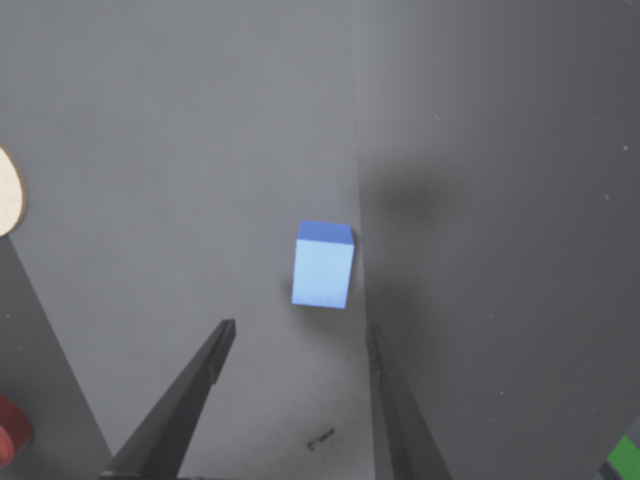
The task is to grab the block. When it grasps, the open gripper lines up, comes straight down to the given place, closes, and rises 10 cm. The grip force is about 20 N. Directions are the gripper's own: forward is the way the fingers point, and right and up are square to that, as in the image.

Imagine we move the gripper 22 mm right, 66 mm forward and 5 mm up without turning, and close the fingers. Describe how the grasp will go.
It's held firmly, and lifts cleanly.

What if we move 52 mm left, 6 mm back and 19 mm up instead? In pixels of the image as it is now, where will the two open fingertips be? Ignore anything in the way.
(113, 296) and (253, 299)

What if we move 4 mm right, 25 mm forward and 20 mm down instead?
(256, 329) and (365, 332)

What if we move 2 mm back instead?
(234, 328) and (366, 331)

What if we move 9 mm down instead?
(237, 342) and (364, 345)

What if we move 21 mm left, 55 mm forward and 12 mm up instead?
(223, 256) and (323, 258)

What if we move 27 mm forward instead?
(248, 297) and (360, 300)

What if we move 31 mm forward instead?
(249, 294) and (359, 296)
